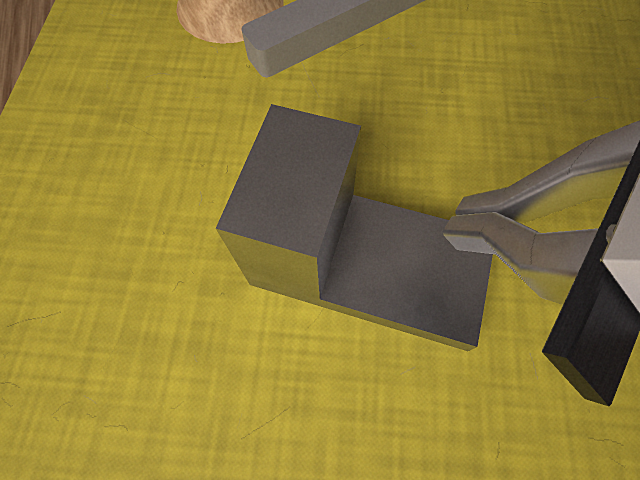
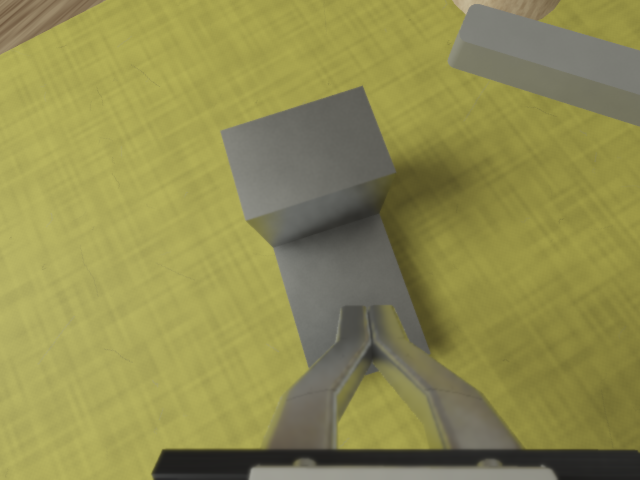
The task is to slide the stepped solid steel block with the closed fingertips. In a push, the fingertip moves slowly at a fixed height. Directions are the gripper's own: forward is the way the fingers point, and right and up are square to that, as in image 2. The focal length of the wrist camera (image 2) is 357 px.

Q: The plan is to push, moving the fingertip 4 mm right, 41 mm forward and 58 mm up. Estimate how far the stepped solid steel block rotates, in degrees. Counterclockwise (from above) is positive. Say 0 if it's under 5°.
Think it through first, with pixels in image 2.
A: The push goes from (367, 318) to (369, 130).
In image 2, it goes mostly up.
The center of mass is at (323, 218). Projected to the push's height, it's at (319, 194).
The push's line passes right of the center of mass.
Pushing up, right of the center of mass, turns it counterclockwise.
Answer: 30

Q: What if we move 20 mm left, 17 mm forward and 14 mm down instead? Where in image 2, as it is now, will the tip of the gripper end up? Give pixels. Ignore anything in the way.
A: (314, 322)

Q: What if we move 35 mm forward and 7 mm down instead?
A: (360, 283)

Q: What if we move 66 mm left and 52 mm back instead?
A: (98, 460)

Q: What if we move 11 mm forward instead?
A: (364, 300)

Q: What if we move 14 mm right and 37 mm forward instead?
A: (392, 267)

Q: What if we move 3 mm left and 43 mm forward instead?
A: (351, 261)

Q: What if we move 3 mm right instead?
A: (376, 318)

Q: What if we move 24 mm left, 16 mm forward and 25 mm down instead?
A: (306, 345)
